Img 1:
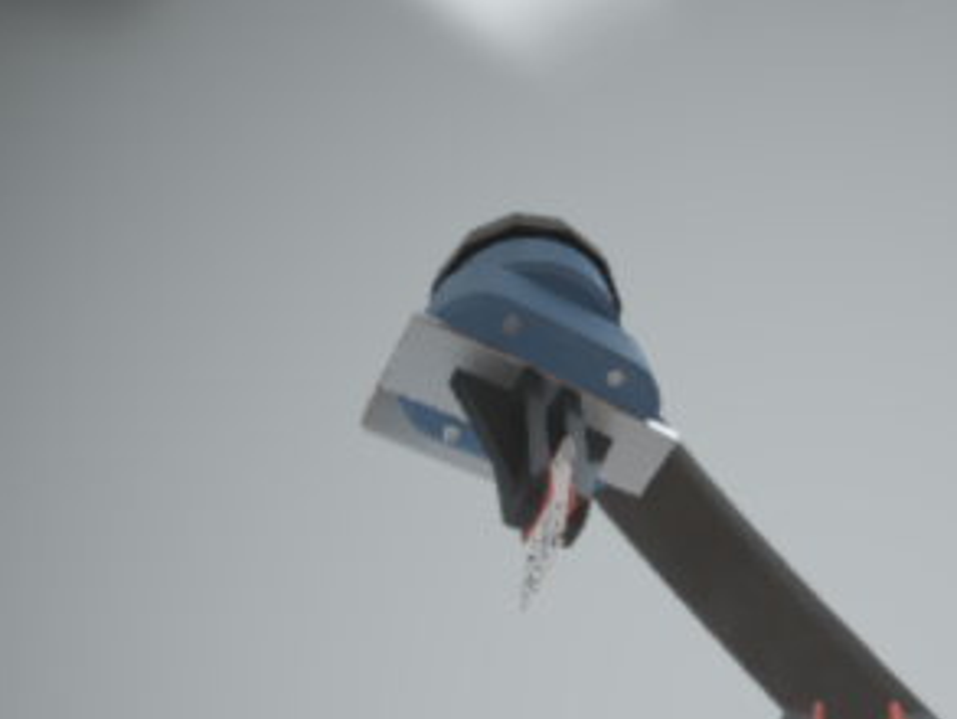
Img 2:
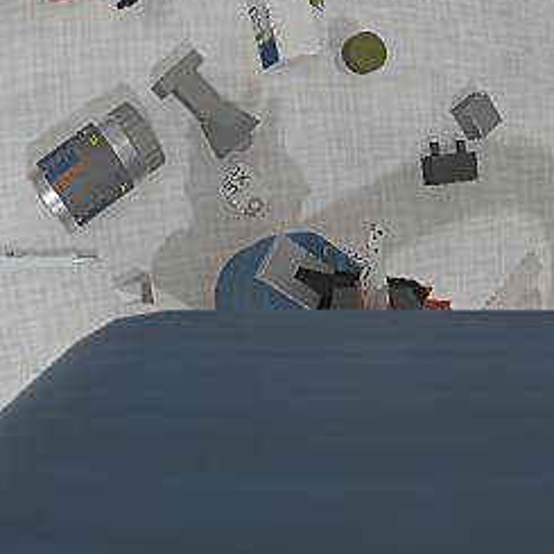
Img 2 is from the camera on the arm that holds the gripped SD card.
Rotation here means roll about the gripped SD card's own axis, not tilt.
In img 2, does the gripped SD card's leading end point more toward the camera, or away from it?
Away
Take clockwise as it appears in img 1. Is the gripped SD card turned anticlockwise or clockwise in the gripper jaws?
Anticlockwise
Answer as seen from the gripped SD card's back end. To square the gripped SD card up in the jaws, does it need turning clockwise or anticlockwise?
Anticlockwise
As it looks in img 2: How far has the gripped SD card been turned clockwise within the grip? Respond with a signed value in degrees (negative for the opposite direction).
+9
